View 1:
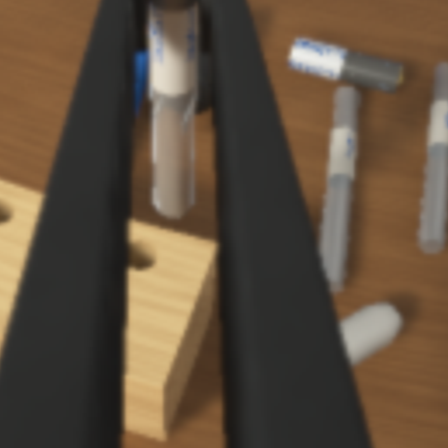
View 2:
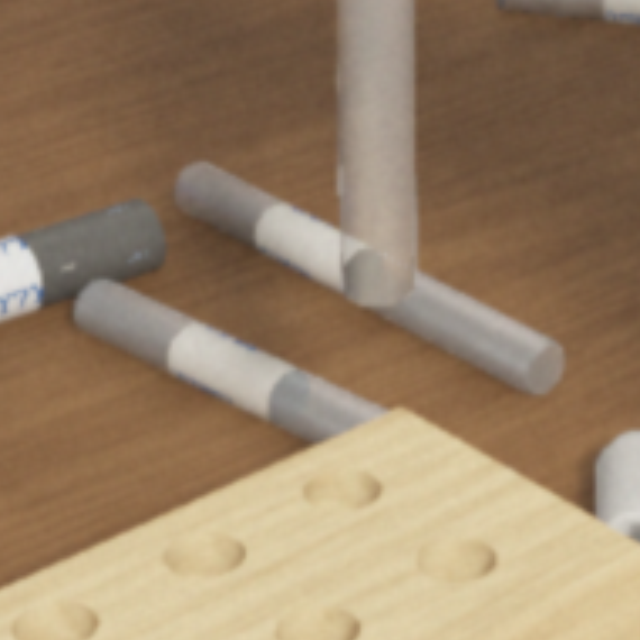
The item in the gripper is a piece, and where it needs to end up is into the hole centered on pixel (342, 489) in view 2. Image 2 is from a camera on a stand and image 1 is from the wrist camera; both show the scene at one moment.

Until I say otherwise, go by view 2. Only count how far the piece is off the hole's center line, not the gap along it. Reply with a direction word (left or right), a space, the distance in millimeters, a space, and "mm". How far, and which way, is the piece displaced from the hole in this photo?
right 5 mm
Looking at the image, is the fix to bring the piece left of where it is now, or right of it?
The fix is to bring it left.
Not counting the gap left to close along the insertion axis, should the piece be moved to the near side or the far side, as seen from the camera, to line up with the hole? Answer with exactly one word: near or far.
near
